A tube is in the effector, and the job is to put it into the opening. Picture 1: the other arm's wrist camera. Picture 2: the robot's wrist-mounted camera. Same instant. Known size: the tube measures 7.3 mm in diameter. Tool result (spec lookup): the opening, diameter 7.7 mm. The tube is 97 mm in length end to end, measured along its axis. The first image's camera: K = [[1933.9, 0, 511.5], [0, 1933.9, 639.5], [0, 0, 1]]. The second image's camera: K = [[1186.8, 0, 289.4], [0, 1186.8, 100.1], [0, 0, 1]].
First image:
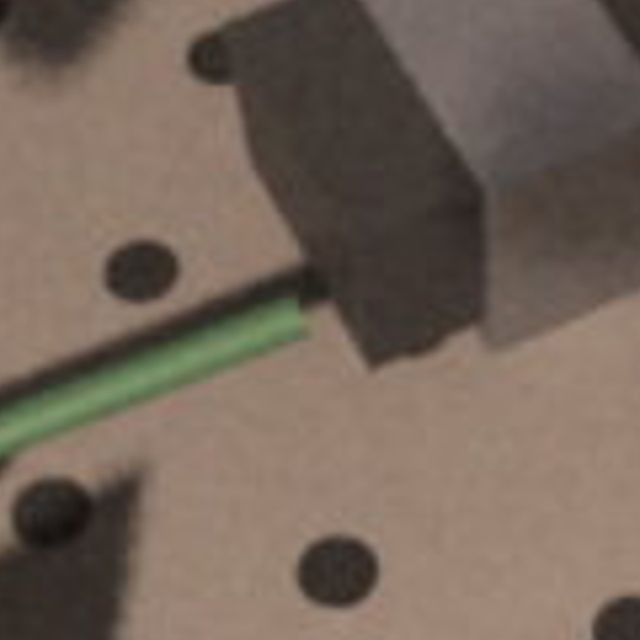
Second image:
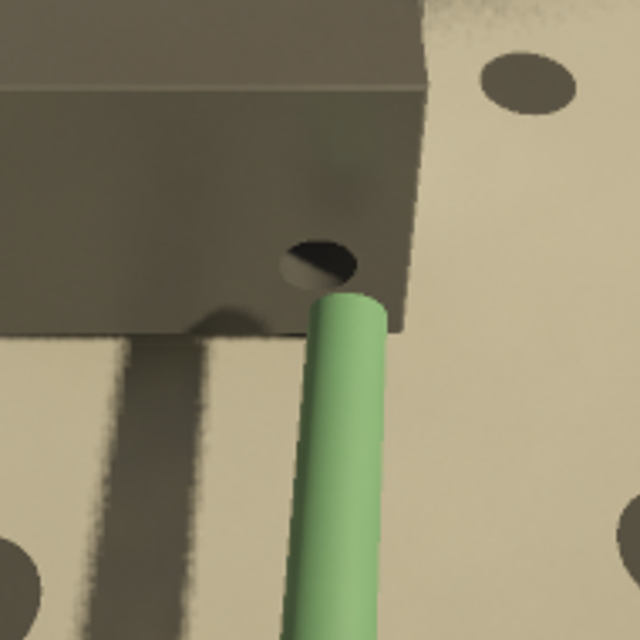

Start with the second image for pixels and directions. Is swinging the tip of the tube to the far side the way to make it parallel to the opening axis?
yes
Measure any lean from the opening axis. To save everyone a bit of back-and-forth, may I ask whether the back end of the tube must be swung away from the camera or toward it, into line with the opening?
Toward
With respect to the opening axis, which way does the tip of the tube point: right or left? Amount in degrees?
right, 5°
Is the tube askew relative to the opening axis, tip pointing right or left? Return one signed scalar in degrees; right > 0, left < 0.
5
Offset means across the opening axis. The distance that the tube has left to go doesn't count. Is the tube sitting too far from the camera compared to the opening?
No
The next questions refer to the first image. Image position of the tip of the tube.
x=301, y=314
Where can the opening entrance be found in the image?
x=339, y=291
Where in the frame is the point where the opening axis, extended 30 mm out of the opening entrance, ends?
x=169, y=365
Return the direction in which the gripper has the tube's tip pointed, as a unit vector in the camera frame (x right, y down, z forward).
[0.92, -0.38, 0.09]
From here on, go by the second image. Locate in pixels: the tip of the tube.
x=347, y=315
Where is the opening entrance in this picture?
x=318, y=265
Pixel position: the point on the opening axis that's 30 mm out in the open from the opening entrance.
x=324, y=556
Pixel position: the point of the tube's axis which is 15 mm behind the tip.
x=338, y=466
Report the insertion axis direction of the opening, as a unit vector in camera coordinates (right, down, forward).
[0.00, -0.67, 0.74]
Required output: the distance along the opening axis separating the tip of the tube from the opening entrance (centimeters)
0.78 cm
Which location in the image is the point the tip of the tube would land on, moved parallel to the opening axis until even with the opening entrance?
x=344, y=251
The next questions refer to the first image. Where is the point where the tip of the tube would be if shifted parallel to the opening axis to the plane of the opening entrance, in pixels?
x=345, y=295
